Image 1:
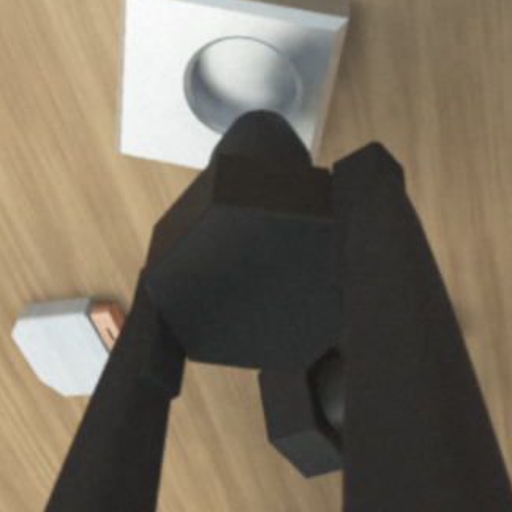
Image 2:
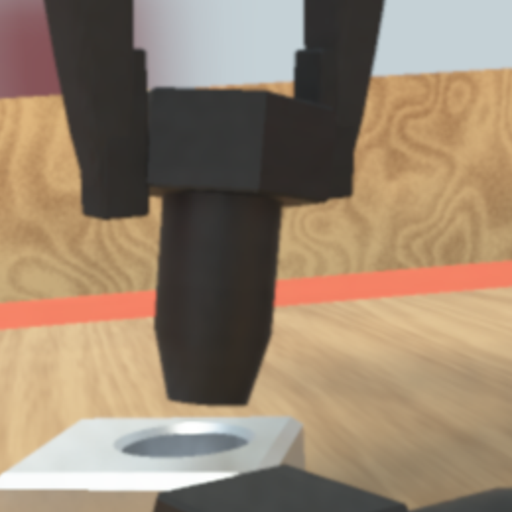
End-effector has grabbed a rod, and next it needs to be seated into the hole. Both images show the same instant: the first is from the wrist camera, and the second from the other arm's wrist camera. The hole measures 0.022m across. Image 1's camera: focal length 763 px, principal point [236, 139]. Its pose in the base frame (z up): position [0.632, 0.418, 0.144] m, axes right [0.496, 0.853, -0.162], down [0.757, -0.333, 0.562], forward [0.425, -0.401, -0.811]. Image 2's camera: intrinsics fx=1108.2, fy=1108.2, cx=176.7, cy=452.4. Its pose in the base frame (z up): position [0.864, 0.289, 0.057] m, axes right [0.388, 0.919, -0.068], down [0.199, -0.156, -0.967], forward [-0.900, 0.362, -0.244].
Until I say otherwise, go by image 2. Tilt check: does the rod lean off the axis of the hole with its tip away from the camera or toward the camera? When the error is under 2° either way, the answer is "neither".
toward

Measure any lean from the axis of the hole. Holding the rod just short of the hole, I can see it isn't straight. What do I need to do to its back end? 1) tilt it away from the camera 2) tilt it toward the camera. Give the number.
2

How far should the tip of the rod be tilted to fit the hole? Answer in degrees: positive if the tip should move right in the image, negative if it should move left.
+8°

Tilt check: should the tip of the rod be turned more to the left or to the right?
right

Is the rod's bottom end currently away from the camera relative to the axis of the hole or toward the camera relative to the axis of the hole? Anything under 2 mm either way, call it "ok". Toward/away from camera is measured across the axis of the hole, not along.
toward

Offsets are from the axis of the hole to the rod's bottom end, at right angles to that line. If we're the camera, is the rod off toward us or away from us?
toward us
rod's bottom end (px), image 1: [260, 139]
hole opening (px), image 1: [241, 90]
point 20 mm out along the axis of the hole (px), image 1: [224, 146]
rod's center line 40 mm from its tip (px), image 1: [258, 264]
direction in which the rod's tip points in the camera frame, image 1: [0.04, -0.48, 0.88]
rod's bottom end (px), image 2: [207, 401]
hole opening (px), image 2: [184, 439]
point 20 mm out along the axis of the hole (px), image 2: [176, 324]
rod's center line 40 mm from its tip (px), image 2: [225, 152]
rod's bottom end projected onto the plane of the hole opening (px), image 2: [210, 447]
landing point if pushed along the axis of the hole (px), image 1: [266, 118]
